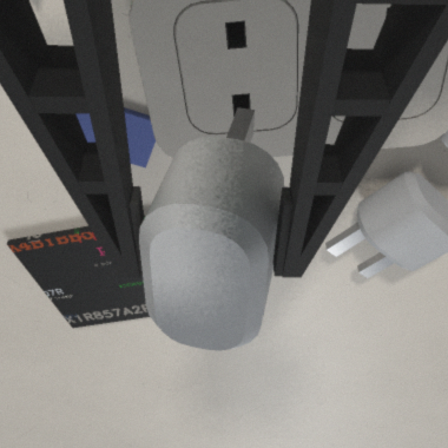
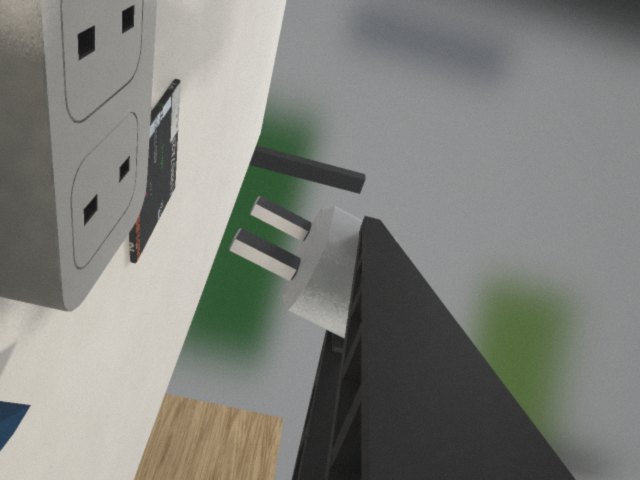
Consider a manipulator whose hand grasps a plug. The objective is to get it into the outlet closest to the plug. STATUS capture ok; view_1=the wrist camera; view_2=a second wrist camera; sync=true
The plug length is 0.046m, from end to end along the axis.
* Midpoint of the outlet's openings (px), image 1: (239, 72)
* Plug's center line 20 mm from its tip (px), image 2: (307, 252)
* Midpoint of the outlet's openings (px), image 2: (108, 188)
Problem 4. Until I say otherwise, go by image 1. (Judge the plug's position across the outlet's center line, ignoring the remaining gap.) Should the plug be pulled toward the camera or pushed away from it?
pulled
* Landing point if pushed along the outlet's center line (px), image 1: (239, 75)
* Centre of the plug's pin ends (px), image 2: (244, 219)
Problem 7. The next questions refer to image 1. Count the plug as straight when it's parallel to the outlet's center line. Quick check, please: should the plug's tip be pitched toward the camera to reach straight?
Yes
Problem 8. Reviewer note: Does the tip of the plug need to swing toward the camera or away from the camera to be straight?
The tip needs to swing 6° toward the camera.
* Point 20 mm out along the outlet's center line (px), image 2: (181, 206)
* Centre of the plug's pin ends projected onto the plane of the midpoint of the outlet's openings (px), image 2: (110, 186)
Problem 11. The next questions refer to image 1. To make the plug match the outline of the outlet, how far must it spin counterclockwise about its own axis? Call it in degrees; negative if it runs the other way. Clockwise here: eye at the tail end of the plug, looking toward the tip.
+6
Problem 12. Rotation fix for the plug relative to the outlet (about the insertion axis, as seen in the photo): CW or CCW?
CCW
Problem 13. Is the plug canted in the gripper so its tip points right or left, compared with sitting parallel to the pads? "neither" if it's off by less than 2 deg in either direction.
Right
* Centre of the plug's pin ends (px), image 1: (243, 160)
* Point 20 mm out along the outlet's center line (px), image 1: (241, 113)
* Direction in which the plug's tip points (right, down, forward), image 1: [0.20, -0.69, 0.69]
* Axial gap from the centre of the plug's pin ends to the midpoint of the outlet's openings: 37.8 mm
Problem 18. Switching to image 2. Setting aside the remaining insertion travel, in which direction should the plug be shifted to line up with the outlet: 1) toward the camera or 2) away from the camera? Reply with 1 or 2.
1
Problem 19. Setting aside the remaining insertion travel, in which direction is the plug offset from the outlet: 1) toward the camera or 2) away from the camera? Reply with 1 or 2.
2
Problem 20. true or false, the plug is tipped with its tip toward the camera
true
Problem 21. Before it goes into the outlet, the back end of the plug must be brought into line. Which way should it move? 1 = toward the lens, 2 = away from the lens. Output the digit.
1
